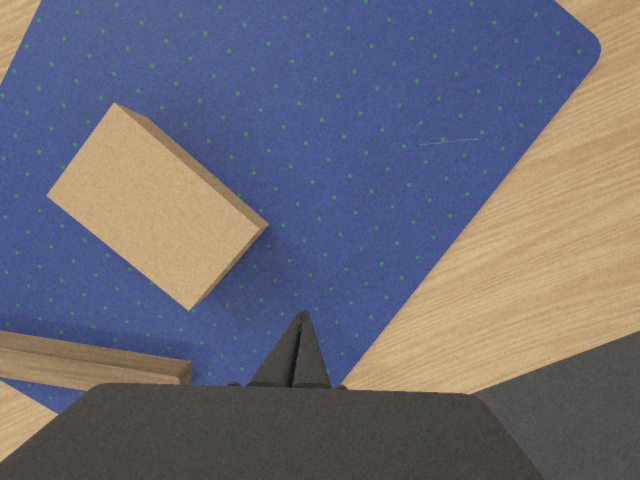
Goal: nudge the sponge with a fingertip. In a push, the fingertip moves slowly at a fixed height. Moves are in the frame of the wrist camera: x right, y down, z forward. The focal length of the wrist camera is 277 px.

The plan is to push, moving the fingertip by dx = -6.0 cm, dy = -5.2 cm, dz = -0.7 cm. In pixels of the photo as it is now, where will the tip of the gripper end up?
(199, 234)

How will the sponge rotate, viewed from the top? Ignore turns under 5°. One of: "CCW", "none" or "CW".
none
